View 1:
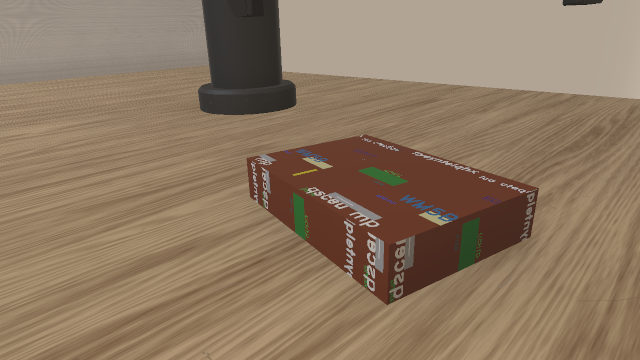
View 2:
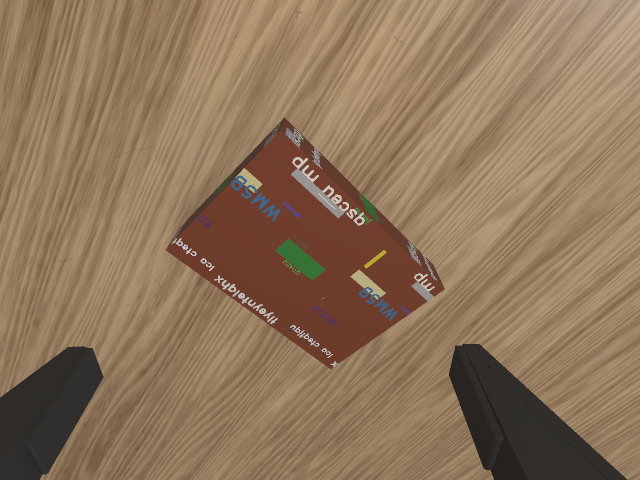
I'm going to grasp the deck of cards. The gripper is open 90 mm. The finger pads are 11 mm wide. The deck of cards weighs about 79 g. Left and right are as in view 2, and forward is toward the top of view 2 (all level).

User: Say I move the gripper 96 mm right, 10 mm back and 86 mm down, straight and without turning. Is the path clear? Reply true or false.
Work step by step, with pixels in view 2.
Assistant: Path of the gripper's tip: (276, 360) to (501, 233)
Height above the table: 72 mm to -14 mm
After 82 mm, a finger hits the deck of cards at (330, 254).
Answer: false
